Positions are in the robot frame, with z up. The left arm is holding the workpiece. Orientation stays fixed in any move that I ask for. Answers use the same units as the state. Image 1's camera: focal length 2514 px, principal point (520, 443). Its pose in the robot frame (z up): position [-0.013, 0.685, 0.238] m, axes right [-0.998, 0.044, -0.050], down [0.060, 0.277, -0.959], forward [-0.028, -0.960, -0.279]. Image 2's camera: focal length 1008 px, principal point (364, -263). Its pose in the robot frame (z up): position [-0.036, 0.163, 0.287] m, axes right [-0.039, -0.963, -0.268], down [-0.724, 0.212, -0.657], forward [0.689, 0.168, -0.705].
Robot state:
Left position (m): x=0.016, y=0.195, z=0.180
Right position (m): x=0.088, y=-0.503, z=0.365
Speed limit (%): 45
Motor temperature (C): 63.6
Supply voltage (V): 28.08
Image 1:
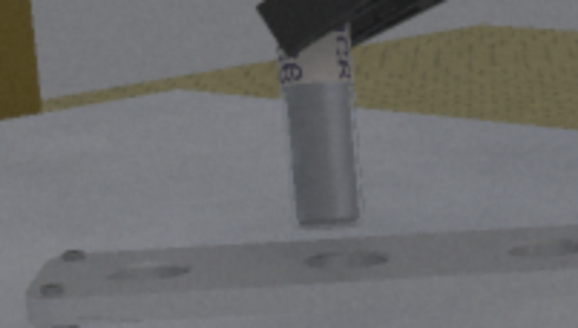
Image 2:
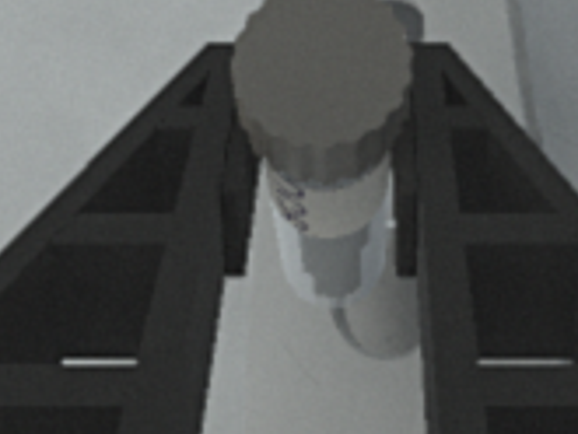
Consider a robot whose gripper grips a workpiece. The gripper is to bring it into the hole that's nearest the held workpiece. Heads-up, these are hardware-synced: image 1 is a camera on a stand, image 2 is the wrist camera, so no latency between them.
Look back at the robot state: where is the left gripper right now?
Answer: x=0.016, y=0.195, z=0.180

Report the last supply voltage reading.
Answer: 28.08 V

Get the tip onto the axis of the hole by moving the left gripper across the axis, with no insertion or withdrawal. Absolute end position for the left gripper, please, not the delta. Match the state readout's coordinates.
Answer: x=0.013, y=0.189, z=0.180

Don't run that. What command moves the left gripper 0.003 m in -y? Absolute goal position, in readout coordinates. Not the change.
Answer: x=0.016, y=0.192, z=0.180
